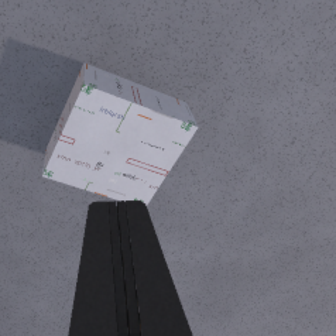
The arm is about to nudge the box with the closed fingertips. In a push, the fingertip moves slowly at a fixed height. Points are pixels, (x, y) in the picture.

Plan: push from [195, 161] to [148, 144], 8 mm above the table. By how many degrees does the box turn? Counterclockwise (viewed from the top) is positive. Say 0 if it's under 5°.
0
